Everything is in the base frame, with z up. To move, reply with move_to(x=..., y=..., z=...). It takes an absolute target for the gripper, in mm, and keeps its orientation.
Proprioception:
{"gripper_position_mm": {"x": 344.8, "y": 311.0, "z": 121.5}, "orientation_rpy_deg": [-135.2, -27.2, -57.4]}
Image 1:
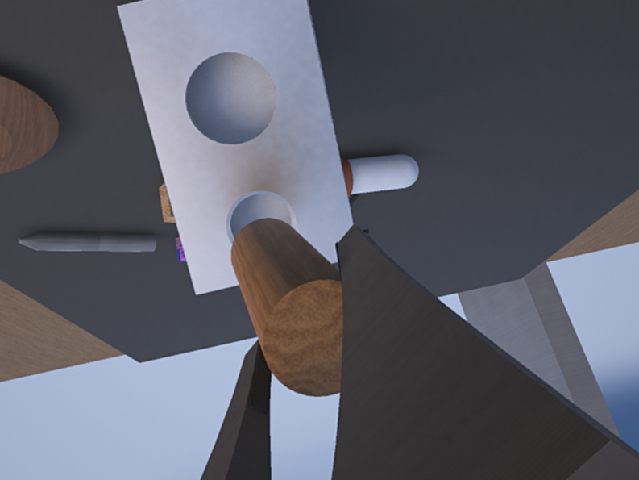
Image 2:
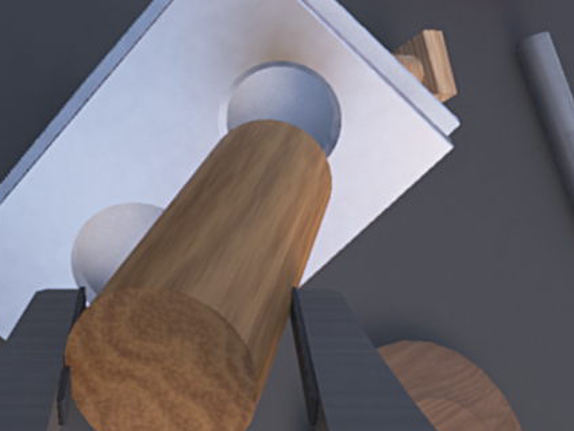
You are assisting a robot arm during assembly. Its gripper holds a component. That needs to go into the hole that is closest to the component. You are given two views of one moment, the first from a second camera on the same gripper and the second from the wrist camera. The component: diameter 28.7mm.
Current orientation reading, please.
[-135.2, -27.2, -57.4]
